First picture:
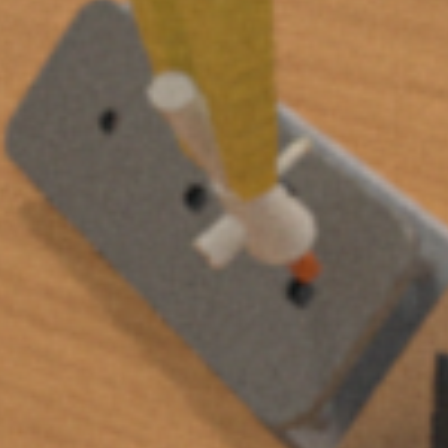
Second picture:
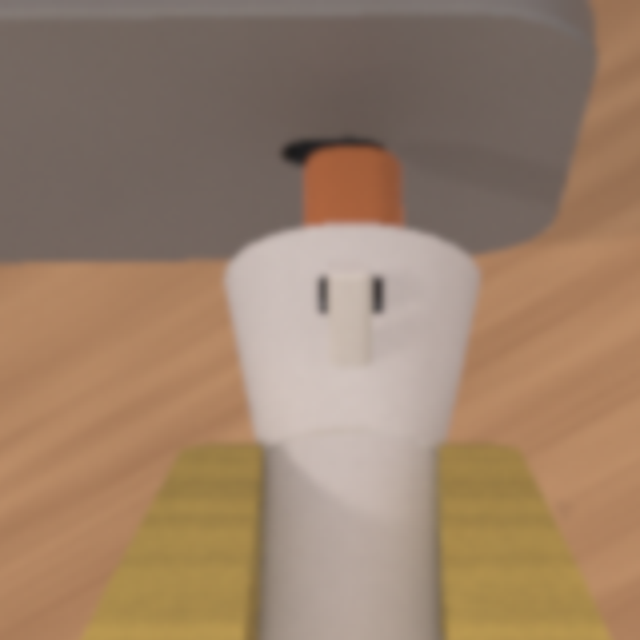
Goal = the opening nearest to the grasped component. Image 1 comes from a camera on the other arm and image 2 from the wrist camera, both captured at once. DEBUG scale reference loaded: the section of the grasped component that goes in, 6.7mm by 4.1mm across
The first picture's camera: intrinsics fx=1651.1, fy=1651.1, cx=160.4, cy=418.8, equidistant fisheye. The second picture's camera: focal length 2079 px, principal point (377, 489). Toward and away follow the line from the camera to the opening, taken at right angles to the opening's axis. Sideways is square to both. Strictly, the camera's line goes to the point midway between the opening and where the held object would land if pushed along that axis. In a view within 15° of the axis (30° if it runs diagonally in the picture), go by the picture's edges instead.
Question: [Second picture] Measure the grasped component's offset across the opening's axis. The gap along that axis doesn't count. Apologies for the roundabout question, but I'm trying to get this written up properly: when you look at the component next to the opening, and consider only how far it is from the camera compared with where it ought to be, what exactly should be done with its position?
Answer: Move it farther from the camera
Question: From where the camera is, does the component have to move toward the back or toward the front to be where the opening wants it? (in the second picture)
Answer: back
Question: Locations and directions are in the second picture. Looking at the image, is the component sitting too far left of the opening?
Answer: No
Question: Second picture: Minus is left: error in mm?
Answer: 1.4 mm
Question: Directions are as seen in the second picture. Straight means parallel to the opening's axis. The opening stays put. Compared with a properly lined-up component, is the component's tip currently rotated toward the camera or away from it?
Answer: The tip is rotated 19° away from the camera.
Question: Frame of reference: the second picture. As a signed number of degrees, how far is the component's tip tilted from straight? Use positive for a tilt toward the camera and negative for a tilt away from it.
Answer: -19°
